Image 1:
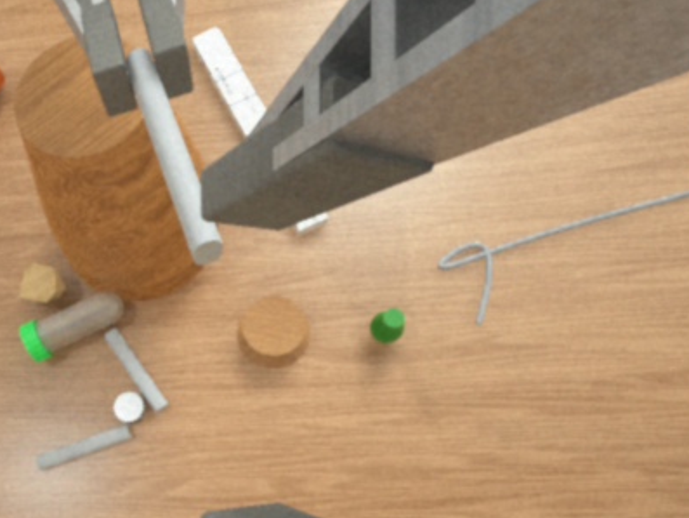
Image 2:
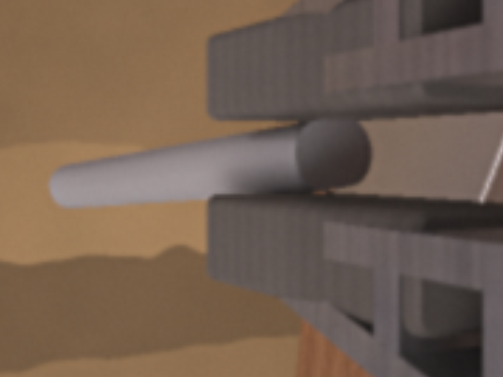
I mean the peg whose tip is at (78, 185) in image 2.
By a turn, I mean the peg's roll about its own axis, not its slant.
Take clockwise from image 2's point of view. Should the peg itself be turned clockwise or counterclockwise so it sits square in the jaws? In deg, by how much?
7° clockwise
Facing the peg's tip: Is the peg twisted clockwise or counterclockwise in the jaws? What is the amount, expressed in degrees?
7° clockwise
